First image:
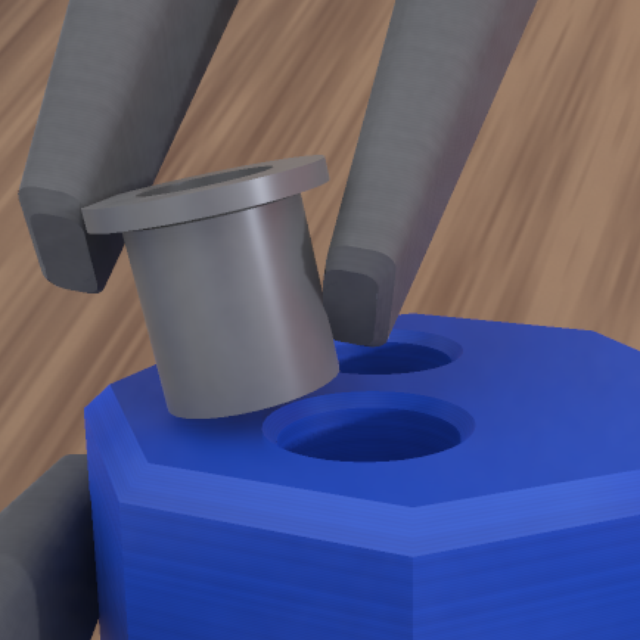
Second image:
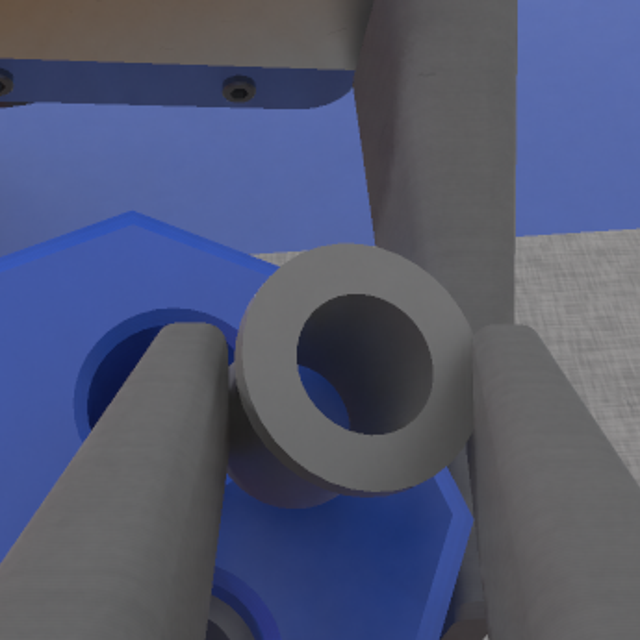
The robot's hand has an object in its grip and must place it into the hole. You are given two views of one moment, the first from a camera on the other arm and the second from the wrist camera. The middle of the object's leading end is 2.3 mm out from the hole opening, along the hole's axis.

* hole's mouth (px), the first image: [369, 423]
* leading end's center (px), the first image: [254, 386]
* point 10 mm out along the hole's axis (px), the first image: [368, 310]
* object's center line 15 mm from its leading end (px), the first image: [214, 222]
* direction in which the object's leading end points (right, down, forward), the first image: [0.20, 0.96, 0.21]
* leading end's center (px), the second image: [289, 424]
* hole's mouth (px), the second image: [174, 400]
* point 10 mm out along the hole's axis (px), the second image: [182, 366]
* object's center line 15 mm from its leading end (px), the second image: [349, 376]
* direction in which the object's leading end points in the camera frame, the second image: [-0.38, 0.41, 0.83]
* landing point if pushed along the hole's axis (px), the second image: [286, 431]
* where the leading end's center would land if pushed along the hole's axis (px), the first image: [255, 411]
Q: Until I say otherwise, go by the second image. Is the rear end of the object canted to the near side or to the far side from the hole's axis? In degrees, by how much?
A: far side, 3°
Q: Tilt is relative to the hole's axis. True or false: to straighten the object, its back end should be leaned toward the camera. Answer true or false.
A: true
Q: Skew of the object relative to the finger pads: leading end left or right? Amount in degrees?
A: left, 21°
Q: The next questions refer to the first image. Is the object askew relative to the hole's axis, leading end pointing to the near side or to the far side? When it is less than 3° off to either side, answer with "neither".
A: neither
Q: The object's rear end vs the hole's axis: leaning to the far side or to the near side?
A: far side
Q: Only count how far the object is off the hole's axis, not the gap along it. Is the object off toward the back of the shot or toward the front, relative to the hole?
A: Toward the back
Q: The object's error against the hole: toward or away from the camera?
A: Away
